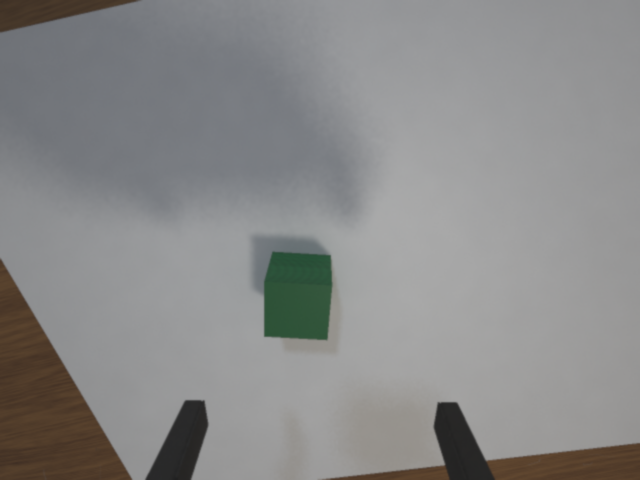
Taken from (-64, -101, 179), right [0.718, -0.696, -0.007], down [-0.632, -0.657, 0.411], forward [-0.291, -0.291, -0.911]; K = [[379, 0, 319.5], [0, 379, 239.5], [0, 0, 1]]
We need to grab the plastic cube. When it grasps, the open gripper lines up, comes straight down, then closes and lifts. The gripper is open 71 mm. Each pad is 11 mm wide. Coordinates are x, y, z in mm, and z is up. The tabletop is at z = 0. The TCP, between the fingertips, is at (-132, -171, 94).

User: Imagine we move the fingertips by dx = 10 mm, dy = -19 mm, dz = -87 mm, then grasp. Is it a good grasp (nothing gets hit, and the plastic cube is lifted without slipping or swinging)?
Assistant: No.

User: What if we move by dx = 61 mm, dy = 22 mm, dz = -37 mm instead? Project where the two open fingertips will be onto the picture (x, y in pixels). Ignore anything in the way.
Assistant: (301, 197) and (512, 198)

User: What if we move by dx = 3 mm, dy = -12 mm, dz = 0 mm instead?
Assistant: (242, 427) and (466, 429)

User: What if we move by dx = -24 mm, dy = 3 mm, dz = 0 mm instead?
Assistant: (153, 443) and (370, 445)

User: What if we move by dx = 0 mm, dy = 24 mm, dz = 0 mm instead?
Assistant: (142, 369) and (385, 371)
